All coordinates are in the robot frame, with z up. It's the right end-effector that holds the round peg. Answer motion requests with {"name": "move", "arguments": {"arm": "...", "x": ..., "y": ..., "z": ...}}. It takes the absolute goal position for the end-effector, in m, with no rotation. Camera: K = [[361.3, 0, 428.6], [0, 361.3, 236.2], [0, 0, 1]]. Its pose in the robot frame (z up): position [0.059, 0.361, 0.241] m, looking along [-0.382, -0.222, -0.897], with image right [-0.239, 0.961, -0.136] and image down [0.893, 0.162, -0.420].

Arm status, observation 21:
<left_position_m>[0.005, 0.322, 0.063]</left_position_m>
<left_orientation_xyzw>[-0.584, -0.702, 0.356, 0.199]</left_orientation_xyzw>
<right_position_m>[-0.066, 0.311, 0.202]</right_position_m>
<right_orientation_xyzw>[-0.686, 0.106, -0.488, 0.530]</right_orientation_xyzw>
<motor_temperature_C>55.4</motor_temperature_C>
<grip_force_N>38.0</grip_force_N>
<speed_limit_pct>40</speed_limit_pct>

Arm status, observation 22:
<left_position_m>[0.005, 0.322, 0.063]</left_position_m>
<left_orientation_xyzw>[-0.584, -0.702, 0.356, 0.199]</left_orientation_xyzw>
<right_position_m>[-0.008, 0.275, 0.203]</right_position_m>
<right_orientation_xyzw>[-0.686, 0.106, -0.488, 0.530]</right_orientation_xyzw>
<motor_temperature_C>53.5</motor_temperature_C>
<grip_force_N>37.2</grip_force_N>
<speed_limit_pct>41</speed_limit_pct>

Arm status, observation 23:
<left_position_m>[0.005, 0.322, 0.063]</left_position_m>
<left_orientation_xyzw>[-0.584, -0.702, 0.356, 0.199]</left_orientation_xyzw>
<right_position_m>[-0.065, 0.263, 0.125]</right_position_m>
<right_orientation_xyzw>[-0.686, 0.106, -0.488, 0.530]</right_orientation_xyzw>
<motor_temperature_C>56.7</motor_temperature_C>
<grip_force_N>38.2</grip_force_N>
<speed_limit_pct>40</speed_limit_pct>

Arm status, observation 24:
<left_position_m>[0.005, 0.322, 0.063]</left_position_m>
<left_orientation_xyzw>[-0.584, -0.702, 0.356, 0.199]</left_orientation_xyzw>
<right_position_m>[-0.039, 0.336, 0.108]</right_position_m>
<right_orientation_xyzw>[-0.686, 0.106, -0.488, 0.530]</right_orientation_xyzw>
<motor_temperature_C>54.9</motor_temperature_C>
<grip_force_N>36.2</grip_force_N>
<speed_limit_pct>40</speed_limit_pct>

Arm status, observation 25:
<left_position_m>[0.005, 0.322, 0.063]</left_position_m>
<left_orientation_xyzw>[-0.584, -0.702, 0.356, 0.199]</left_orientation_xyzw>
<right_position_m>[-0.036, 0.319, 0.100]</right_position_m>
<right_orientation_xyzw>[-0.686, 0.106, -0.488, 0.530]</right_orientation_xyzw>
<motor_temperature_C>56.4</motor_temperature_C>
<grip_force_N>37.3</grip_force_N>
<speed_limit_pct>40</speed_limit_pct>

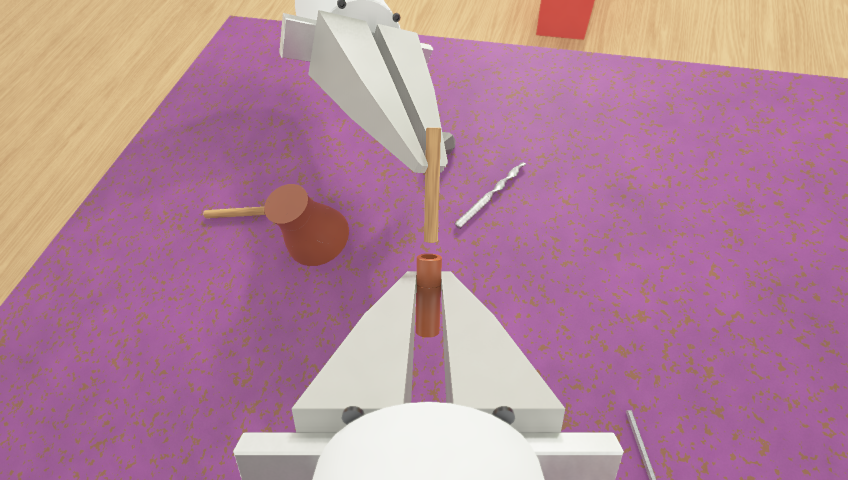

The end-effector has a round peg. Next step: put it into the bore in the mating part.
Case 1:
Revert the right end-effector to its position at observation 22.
{"name": "move", "arguments": {"arm": "right", "x": -0.008, "y": 0.275, "z": 0.203}}
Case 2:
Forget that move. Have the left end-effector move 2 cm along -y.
{"name": "move", "arguments": {"arm": "left", "x": 0.005, "y": 0.302, "z": 0.063}}
